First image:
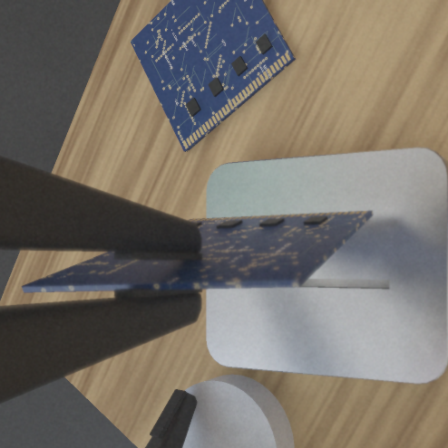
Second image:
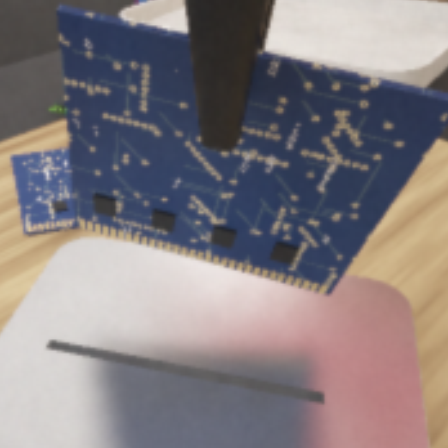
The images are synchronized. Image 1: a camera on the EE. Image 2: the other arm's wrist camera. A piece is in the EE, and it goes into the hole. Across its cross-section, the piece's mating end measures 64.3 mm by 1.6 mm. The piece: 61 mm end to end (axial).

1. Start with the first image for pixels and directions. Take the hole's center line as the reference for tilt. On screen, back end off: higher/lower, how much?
Lower, 19°
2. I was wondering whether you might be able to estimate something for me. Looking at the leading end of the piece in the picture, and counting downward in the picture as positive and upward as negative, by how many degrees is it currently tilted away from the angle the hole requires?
-19°
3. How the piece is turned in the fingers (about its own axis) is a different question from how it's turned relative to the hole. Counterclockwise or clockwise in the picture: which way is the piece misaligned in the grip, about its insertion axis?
counterclockwise
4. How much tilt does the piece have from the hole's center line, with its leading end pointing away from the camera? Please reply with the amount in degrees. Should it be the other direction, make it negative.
11
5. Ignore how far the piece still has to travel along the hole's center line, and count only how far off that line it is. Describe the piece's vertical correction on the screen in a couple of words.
Move it down
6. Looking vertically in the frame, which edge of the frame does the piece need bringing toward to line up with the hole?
The bottom edge
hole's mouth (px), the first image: x=306, y=282
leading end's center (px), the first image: x=279, y=216
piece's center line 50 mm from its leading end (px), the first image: x=186, y=268
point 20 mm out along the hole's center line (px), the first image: x=271, y=285
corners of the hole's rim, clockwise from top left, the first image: x=232, y=277, x=389, y=279, x=389, y=289, x=232, y=285
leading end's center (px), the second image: x=200, y=258
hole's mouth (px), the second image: x=178, y=369
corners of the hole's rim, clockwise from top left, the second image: x=50, y=339, x=324, y=392, x=324, y=404, x=44, y=348
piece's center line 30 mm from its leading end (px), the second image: x=220, y=180
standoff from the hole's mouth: 15.8 mm
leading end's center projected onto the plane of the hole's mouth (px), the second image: x=197, y=306
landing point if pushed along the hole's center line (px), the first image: x=306, y=220
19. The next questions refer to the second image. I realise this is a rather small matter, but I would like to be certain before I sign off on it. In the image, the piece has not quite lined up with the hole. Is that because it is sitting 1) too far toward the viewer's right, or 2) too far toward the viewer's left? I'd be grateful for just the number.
1
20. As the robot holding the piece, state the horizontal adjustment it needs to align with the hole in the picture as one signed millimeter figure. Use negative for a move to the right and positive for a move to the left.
+4.3 mm
